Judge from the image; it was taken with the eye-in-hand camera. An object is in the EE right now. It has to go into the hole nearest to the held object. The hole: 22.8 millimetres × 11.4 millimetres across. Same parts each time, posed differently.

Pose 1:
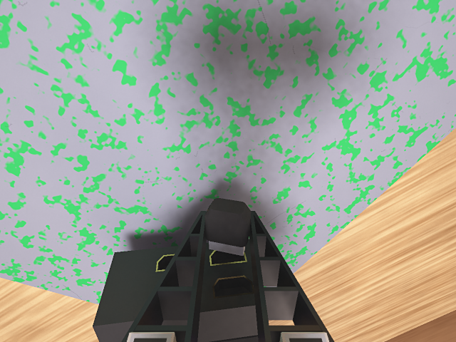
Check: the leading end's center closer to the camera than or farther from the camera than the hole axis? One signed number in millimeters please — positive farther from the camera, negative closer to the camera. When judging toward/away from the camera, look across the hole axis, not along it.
-2
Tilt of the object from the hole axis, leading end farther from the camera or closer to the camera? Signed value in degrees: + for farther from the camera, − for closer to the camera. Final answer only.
0
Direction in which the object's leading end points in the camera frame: [0.00, 0.87, 0.50]

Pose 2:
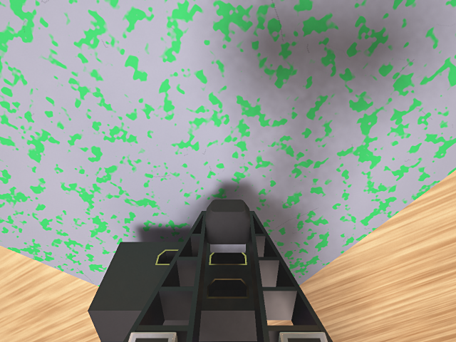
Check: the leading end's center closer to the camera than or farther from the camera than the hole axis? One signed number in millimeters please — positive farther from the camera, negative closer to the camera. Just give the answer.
0
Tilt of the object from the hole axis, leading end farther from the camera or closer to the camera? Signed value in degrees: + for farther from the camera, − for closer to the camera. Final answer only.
0
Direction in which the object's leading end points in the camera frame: [0.00, 0.87, 0.50]

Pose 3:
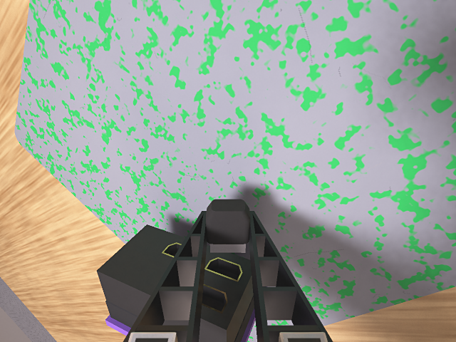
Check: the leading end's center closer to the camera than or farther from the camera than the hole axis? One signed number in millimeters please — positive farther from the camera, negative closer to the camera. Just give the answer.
2
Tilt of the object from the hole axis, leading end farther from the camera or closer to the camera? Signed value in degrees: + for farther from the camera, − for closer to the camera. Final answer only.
0
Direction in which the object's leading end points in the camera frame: [-0.01, 0.87, 0.48]

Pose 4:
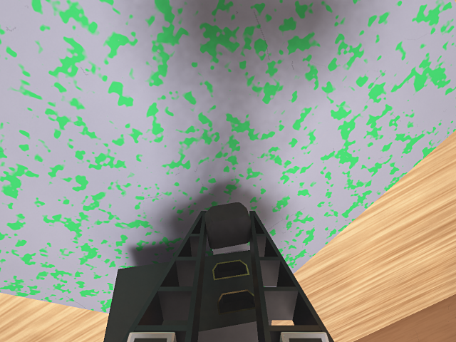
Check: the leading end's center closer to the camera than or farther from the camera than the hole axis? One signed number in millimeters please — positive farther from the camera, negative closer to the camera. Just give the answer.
4
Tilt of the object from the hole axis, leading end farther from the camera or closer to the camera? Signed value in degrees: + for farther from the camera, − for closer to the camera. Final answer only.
7
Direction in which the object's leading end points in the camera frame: [0.04, 0.76, 0.65]

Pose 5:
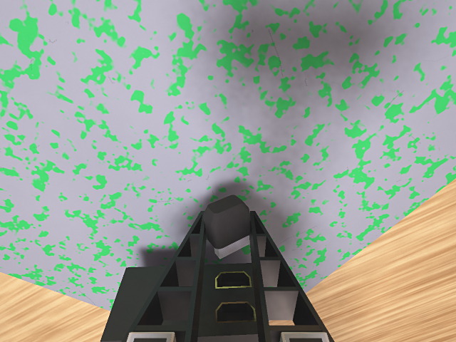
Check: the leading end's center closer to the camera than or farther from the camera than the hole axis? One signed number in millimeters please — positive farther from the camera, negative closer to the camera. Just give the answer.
2
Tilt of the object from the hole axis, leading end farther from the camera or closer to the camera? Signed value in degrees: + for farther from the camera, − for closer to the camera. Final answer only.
-3
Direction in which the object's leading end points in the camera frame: [0.11, 0.89, 0.44]

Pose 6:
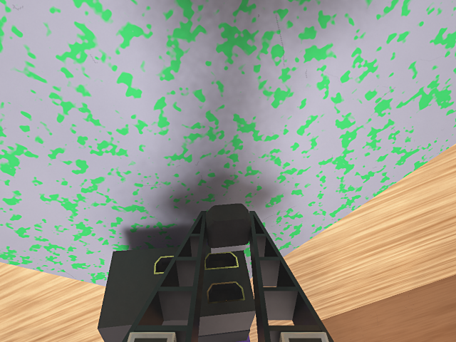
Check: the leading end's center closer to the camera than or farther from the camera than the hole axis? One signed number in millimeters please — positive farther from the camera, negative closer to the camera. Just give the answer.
-4
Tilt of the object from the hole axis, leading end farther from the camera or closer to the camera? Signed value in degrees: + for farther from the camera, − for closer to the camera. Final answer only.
2
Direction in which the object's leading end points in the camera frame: [-0.02, 0.75, 0.66]
